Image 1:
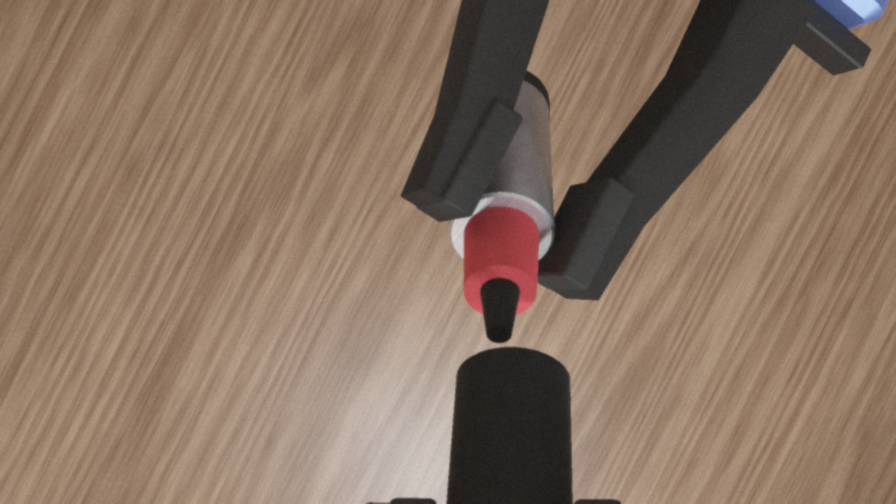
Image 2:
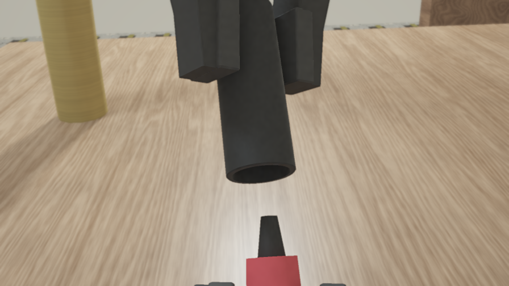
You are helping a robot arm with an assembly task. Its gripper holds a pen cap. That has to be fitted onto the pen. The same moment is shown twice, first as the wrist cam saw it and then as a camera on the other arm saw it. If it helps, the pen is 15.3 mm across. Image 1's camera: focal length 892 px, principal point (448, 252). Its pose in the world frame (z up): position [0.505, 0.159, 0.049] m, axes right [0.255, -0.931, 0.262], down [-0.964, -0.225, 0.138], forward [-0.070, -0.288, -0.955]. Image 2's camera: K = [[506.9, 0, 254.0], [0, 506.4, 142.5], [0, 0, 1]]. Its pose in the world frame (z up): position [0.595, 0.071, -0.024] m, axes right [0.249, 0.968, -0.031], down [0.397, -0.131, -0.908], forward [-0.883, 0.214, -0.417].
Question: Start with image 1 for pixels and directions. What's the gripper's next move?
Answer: Tilt the pen cap's back end 7 deg toward the viewer, pivoting on its leading end. Shift the pen cap 2.6 mm to the left and 1.3 mm away from the viewer. Then slide it straight on.

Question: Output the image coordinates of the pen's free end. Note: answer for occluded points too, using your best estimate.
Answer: (499, 334)

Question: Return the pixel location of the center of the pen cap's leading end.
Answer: (513, 378)

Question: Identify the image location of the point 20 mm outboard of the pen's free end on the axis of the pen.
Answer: (496, 425)

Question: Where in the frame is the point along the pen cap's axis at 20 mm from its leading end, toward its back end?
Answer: (509, 488)

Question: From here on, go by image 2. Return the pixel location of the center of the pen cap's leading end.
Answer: (261, 174)

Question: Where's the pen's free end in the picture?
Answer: (269, 216)

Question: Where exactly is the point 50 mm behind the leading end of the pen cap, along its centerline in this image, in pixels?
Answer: (242, 17)

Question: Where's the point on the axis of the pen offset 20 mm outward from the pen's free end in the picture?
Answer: (264, 144)

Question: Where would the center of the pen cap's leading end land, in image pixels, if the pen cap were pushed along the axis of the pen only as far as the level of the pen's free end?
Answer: (263, 215)

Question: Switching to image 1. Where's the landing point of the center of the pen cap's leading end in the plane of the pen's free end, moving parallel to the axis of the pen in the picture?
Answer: (513, 330)
